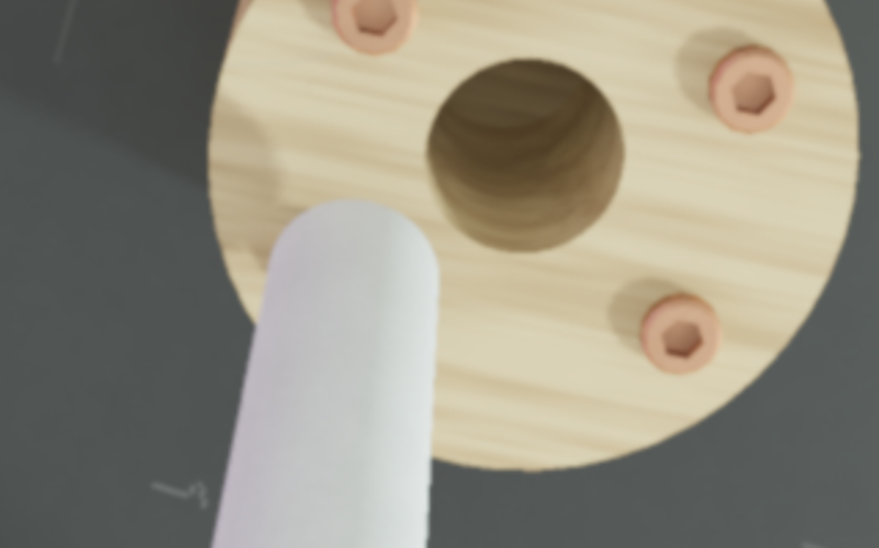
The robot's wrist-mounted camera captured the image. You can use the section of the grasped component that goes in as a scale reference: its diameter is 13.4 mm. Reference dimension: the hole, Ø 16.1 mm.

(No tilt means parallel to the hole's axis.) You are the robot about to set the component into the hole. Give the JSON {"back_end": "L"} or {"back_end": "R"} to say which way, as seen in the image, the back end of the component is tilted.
{"back_end": "L"}

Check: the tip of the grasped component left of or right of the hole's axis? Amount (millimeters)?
left, 14.1 mm

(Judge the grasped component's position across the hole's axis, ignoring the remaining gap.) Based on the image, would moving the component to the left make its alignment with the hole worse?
Yes

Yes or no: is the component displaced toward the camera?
No

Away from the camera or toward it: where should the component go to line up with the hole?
Toward it

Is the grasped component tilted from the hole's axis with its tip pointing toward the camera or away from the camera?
toward

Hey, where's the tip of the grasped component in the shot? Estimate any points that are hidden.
x=353, y=273

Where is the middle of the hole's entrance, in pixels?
x=524, y=157

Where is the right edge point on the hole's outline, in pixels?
x=625, y=151

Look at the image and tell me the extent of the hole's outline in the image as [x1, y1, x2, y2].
[424, 57, 624, 253]

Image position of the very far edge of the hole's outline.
x=527, y=253

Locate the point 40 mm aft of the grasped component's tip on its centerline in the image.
x=320, y=539

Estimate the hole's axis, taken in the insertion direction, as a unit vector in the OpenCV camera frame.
[0.00, -0.50, 0.87]

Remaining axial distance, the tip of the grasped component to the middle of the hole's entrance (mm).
7.2 mm

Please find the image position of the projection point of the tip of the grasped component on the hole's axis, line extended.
x=529, y=185

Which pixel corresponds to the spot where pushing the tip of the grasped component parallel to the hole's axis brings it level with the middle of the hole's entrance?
x=355, y=243
